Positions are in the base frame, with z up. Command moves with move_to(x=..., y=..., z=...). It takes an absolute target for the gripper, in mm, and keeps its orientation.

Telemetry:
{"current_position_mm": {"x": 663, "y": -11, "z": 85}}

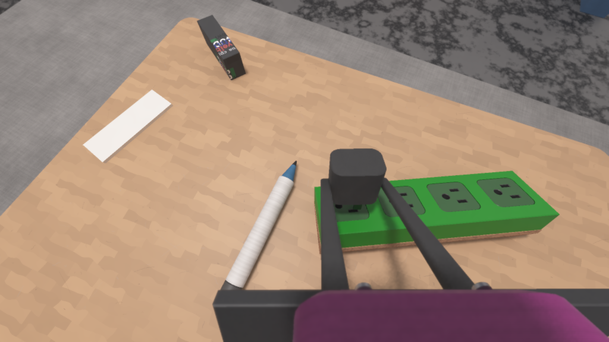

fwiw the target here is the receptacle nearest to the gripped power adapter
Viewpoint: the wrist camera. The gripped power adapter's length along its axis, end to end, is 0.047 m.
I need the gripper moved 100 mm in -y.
move_to(x=663, y=-111, z=85)
